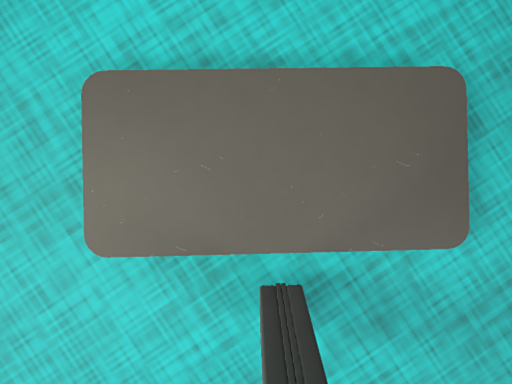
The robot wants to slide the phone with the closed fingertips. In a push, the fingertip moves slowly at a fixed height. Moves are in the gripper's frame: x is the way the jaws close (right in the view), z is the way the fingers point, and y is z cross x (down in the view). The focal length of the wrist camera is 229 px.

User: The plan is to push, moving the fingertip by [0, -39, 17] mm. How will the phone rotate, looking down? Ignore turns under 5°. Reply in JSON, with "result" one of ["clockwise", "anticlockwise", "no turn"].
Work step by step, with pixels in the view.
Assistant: The push goes from [279, 302] to [277, 197].
In the view, it goes mostly up.
The center of mass is at [276, 162].
The push's line passes through the center of mass.
Pushing up, through the center of mass, slides it with almost no turn.
Answer: {"result": "no turn"}

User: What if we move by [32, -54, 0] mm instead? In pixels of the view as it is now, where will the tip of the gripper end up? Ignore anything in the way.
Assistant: [387, 173]

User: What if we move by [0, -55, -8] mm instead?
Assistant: [288, 180]

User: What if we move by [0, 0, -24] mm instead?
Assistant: [288, 367]

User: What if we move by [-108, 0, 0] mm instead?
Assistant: [7, 310]

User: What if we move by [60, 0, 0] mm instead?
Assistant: [427, 297]
